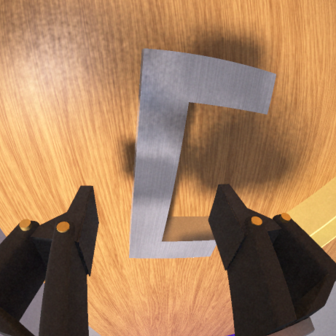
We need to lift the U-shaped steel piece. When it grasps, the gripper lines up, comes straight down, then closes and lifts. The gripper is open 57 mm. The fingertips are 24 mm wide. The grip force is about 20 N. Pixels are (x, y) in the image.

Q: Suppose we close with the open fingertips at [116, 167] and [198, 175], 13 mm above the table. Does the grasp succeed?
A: Yes
